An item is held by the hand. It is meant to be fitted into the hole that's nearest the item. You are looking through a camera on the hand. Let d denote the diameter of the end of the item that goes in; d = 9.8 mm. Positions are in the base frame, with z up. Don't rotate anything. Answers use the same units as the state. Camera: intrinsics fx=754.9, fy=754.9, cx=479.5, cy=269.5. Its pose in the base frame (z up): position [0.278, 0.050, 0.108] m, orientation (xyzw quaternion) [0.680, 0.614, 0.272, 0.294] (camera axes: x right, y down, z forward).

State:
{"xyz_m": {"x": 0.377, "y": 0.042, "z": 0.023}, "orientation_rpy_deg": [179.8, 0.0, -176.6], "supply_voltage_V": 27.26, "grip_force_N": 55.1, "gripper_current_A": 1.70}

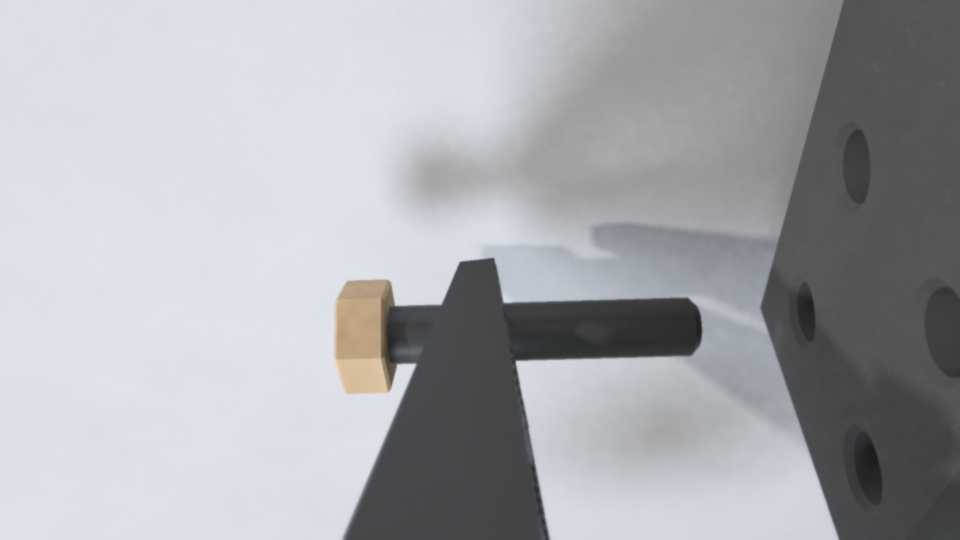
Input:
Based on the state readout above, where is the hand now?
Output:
{"x": 0.377, "y": 0.042, "z": 0.023}
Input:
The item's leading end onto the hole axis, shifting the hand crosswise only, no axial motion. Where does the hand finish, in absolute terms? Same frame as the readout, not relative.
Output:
{"x": 0.377, "y": 0.042, "z": 0.022}
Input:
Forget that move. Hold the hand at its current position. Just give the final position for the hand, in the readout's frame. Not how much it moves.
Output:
{"x": 0.377, "y": 0.042, "z": 0.023}
